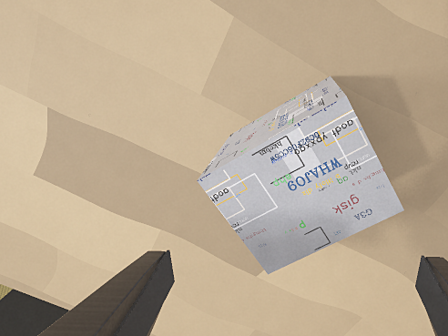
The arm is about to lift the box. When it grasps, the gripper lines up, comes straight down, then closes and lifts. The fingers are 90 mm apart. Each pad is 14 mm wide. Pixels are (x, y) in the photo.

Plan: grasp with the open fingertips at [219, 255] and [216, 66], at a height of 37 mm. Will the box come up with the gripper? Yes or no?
No
